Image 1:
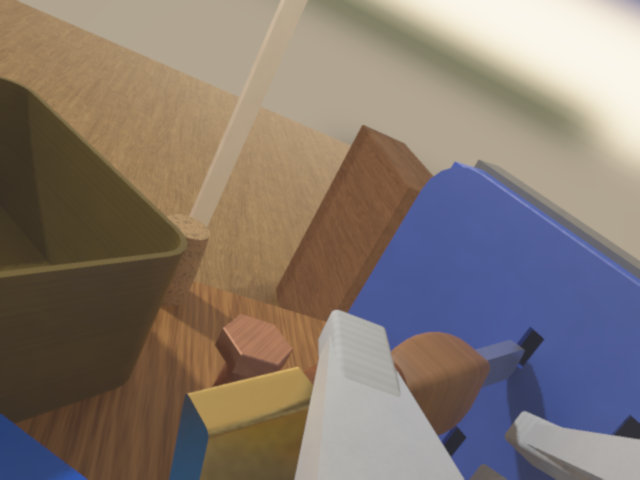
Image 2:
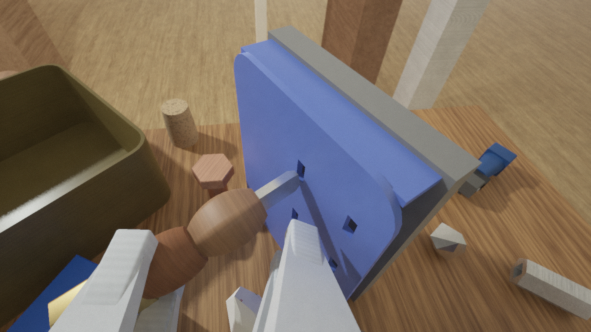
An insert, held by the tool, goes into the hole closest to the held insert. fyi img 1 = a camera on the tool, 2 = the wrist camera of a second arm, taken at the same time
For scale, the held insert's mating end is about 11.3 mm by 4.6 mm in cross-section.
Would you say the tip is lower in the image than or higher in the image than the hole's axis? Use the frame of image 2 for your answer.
Lower
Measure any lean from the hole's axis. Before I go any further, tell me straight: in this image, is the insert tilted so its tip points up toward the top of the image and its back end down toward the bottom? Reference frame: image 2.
Yes
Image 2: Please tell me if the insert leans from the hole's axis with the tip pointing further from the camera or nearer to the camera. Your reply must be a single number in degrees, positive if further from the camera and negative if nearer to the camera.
-10
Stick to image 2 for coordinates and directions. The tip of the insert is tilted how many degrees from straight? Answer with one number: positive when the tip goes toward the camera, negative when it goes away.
+10°
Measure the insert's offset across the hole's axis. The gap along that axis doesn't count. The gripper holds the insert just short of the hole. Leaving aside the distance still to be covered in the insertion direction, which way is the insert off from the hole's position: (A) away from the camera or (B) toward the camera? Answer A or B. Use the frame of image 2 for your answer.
A
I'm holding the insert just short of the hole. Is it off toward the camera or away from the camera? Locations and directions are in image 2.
It's off away from the camera.
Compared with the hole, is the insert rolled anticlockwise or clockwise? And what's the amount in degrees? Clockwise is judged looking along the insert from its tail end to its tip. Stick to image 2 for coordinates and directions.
Anticlockwise, 5°
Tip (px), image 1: (515, 357)
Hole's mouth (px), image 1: (525, 348)
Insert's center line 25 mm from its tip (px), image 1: (460, 374)
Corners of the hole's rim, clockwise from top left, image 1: (530, 326), (544, 339), (520, 369), (506, 356)
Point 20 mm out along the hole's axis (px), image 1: (489, 351)
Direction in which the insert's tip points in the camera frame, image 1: [0.81, -0.07, 0.58]
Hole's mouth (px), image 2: (300, 171)
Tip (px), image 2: (297, 177)
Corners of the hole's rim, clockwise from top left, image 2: (298, 159), (305, 167), (302, 183), (296, 175)
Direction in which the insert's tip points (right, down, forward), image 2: [0.82, -0.52, 0.24]
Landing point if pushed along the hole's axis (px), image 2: (299, 176)
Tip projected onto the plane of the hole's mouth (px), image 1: (517, 357)
